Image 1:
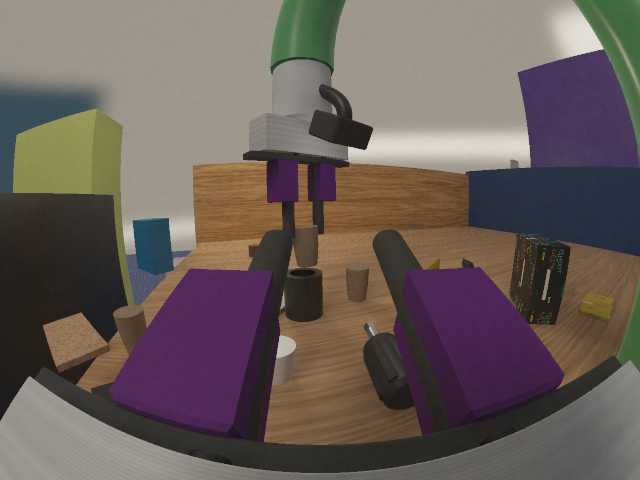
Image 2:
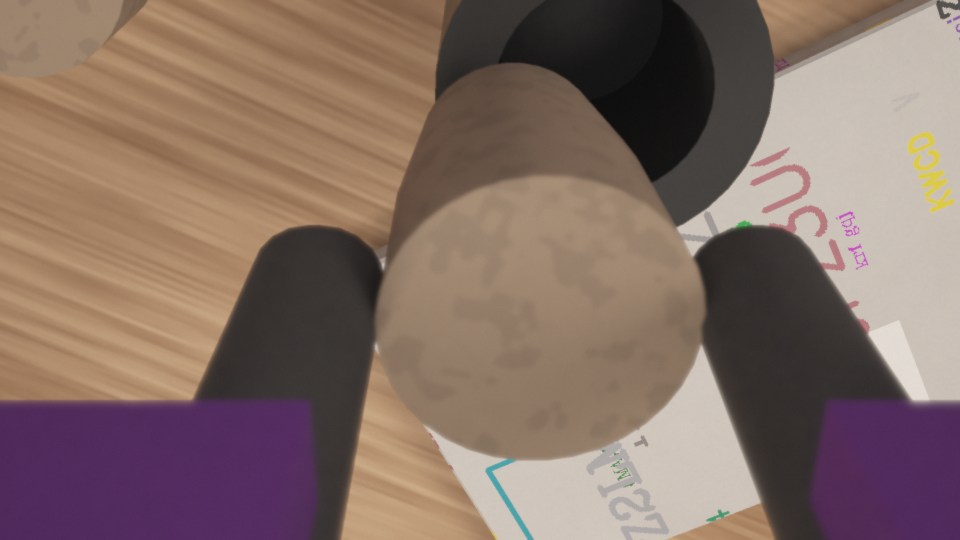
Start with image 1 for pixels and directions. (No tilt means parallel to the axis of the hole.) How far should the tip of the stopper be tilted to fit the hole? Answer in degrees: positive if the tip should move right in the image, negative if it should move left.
-3°

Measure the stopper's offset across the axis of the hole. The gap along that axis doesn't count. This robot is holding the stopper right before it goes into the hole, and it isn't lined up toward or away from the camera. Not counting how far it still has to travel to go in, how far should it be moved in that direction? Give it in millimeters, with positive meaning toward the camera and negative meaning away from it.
+11.0 mm

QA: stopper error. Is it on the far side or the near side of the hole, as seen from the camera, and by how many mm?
Far side, 11.0 mm

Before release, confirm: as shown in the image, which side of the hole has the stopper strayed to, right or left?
Right

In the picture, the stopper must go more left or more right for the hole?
More left

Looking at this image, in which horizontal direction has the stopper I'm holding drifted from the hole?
To the right.
